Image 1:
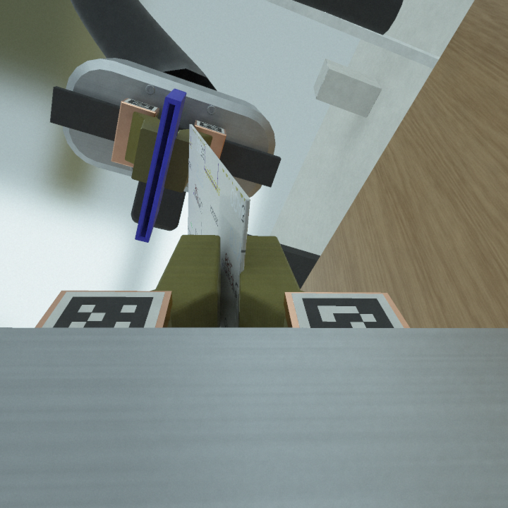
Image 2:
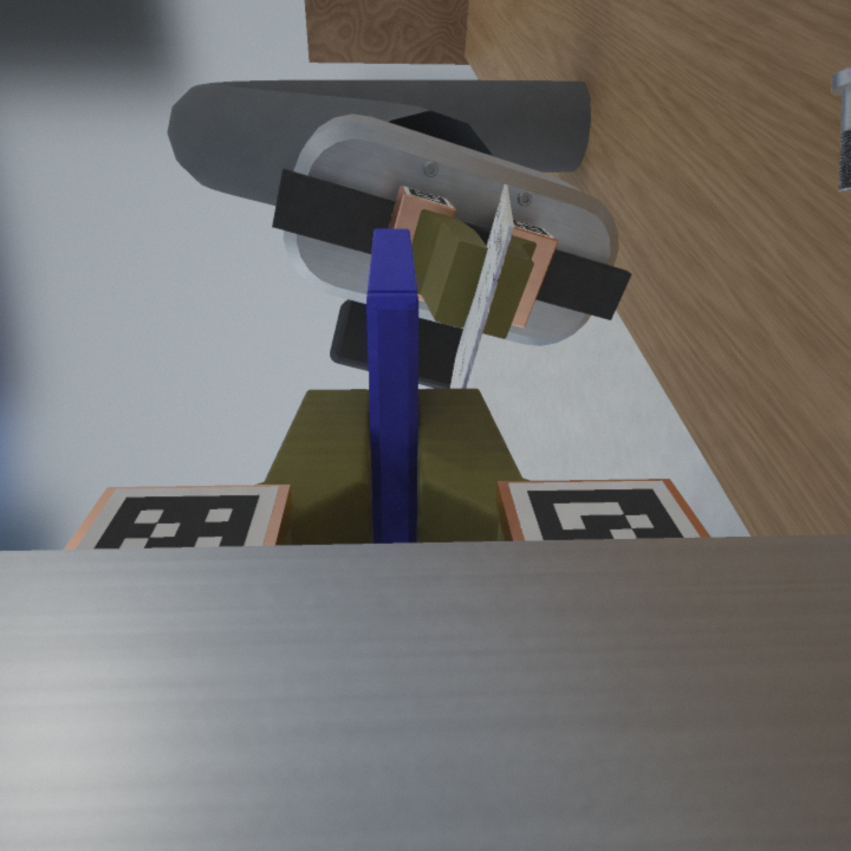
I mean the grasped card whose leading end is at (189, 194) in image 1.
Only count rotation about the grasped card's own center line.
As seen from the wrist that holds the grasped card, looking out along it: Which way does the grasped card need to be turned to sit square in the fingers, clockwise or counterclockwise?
counterclockwise
